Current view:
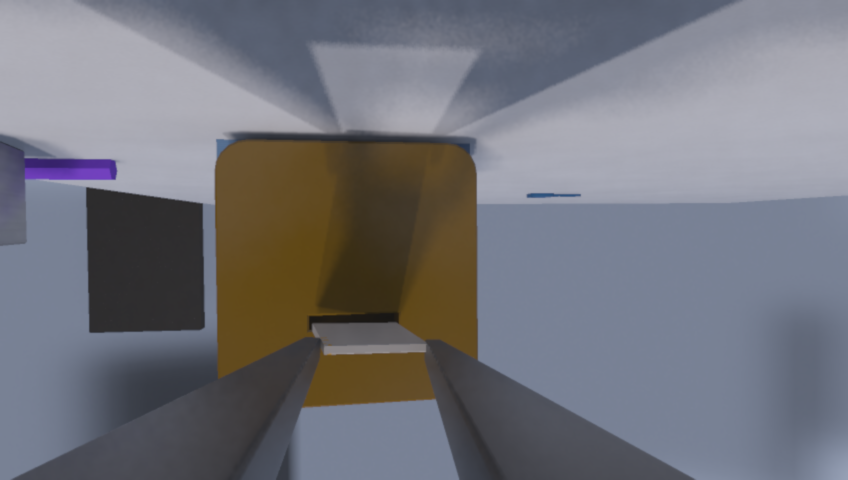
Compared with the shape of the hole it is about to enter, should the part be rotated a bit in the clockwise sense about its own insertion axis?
No

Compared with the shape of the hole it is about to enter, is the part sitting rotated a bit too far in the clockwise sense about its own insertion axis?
Yes

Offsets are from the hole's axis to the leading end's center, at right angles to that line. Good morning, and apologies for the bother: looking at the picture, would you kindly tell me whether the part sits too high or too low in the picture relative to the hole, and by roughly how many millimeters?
Too low, by 1.1 mm

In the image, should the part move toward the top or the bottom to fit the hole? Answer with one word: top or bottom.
top

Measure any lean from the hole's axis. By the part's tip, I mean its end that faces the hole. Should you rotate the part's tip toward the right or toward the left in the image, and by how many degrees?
Toward the right, 6°

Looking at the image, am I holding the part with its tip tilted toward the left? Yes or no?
Yes

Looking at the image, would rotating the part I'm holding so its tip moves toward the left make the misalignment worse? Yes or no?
Yes
